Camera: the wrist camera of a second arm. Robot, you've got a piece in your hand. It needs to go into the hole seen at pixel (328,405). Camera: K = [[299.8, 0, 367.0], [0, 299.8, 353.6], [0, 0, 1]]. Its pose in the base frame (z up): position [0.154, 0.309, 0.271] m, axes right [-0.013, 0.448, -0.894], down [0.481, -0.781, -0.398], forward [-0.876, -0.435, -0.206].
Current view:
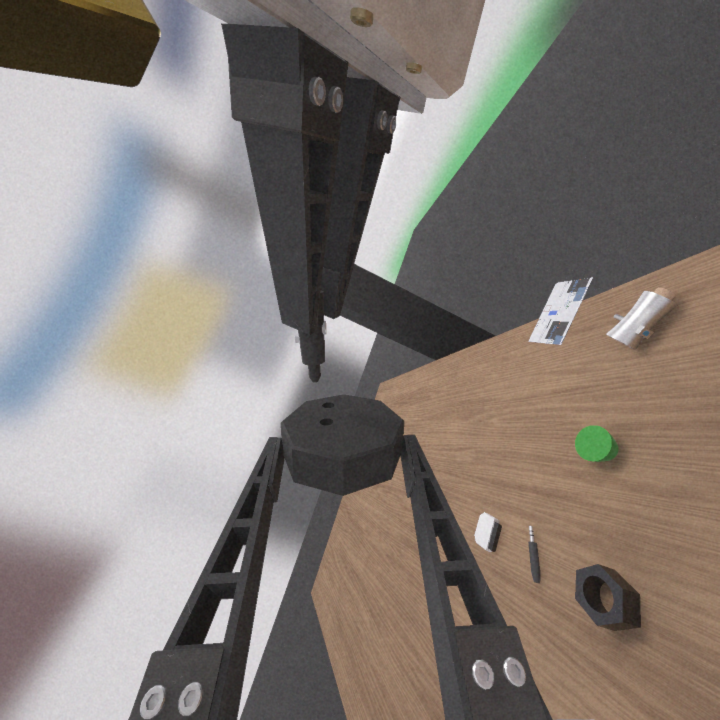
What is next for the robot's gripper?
Tilt the piece's rear end 3 degrees right and 2 degrees to the far side, pivoting on its tip. Shift the piece 5.9 mm right and 0.6 mm to the far side. Then push it straight in.
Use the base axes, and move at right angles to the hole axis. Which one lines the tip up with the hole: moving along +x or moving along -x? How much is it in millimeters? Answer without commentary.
1.5 mm -x
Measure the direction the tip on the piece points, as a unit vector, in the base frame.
[0.16, -0.88, -0.46]
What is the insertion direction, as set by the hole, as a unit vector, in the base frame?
[0.20, -0.89, -0.42]
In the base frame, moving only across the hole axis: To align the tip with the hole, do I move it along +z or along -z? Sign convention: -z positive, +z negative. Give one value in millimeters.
5.3
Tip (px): (315, 381)
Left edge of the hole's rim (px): (322, 405)
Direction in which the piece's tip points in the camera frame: [0.01, 0.94, 0.34]
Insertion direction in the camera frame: [-0.03, 0.95, 0.30]
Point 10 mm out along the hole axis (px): (328, 386)
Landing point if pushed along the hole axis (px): (316, 406)
